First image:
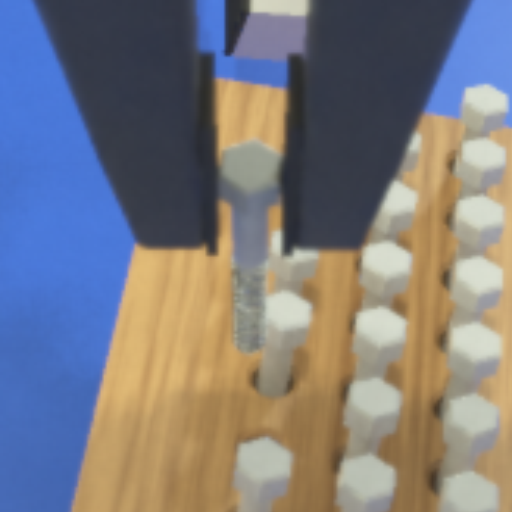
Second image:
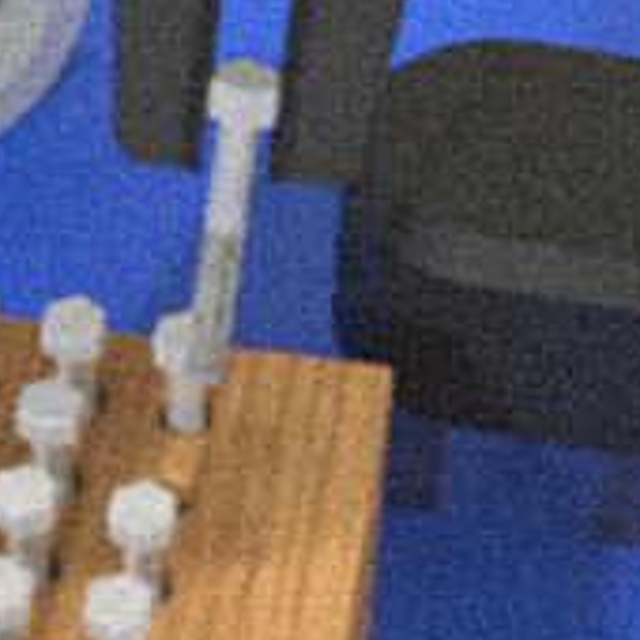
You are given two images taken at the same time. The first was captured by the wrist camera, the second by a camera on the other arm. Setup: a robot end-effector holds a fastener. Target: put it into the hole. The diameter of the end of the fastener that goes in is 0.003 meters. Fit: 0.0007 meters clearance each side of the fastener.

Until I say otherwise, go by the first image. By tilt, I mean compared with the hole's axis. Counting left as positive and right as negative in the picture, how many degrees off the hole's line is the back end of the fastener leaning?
4°
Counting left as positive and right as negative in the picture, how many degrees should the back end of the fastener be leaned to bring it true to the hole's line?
-4°
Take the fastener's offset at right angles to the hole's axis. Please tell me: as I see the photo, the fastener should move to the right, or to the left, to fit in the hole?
To the right
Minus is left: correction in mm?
3.0 mm
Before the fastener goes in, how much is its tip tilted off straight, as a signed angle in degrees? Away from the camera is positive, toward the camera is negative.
+13°
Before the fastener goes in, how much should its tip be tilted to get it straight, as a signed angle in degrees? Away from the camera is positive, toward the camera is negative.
-13°
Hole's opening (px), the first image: (263, 448)
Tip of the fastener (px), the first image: (249, 340)
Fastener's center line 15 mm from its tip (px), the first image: (249, 244)
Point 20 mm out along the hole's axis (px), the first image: (290, 302)
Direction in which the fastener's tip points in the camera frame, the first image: [-0.02, 0.51, 0.86]
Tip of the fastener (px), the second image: (203, 374)
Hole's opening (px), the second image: (165, 496)
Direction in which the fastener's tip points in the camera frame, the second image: [-0.14, 0.78, 0.62]
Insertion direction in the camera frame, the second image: [-0.02, 0.64, 0.77]
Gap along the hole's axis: 14.7 mm
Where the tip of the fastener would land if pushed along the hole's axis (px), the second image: (202, 499)
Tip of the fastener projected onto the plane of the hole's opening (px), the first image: (231, 445)
